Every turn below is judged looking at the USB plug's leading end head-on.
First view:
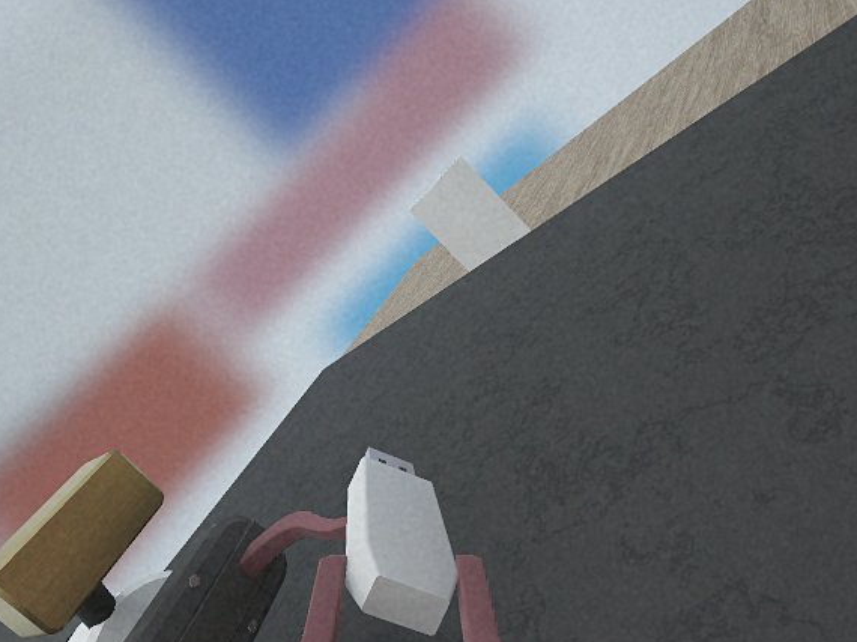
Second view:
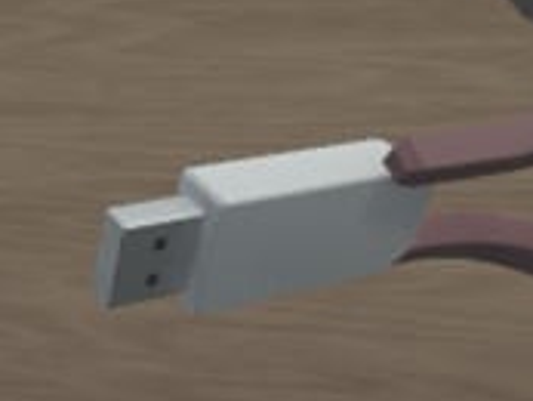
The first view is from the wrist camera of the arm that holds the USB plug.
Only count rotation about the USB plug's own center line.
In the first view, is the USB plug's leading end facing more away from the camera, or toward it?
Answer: away
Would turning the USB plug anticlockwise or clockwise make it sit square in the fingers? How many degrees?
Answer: 24° clockwise
